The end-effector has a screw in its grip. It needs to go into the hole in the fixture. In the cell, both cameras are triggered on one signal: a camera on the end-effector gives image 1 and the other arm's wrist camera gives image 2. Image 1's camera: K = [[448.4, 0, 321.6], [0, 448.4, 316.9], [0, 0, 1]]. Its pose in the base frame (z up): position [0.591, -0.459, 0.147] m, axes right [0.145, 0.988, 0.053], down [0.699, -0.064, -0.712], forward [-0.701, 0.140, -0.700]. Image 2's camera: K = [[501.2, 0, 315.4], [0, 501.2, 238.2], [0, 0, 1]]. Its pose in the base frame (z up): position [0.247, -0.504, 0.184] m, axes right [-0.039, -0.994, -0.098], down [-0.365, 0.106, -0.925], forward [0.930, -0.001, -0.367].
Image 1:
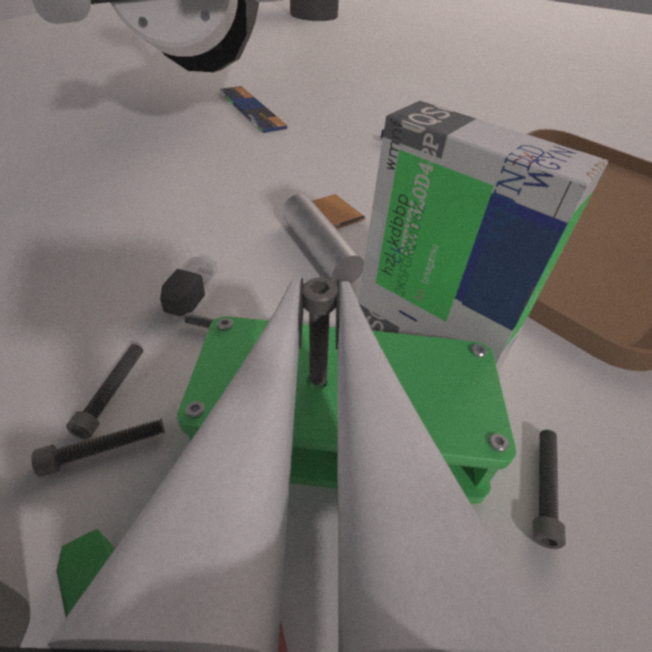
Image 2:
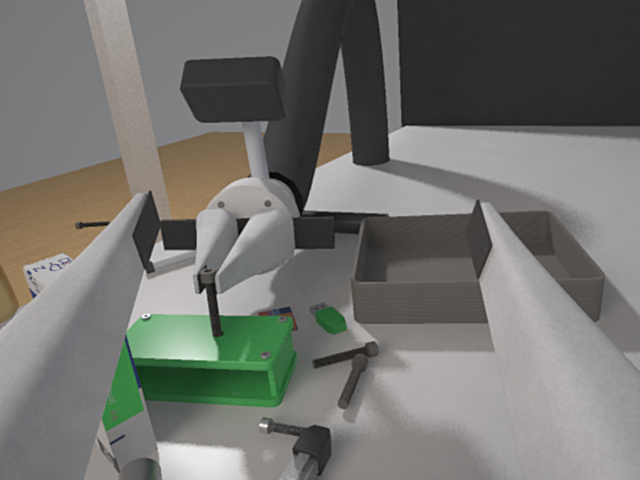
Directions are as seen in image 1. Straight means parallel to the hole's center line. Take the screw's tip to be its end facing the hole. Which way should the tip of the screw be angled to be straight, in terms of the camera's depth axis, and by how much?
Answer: Toward the camera, 2°
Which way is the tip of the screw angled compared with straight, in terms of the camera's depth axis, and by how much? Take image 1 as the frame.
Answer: Away from the camera, 2°
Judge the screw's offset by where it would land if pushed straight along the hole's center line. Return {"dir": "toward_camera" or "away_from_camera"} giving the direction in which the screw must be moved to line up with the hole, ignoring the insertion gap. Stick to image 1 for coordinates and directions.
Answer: {"dir": "toward_camera"}
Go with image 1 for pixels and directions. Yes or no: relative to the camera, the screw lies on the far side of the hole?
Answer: Yes
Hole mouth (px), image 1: (316, 381)
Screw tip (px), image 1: (318, 378)
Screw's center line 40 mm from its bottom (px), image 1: (319, 289)
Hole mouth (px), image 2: (218, 334)
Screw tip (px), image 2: (217, 334)
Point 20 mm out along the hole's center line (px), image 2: (212, 304)
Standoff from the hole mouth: 0.3 mm
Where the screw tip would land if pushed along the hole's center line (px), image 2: (217, 334)
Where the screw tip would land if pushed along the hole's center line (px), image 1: (318, 379)
